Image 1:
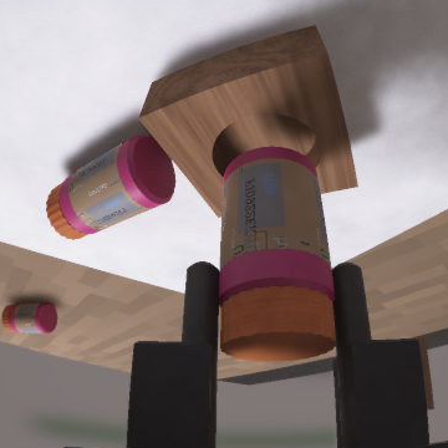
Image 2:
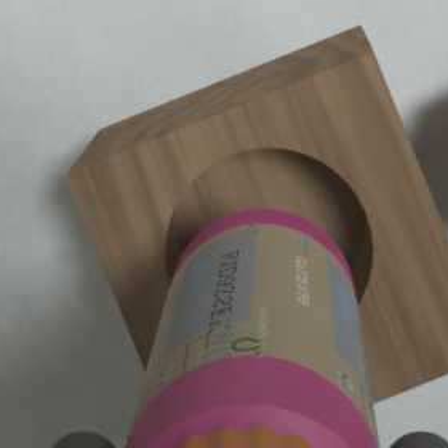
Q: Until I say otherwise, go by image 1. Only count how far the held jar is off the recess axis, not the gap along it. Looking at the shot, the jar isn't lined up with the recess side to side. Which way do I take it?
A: Left
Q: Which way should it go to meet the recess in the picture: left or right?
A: Left
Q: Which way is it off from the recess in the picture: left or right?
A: Right
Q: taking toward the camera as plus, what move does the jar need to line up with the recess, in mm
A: -1.1 mm
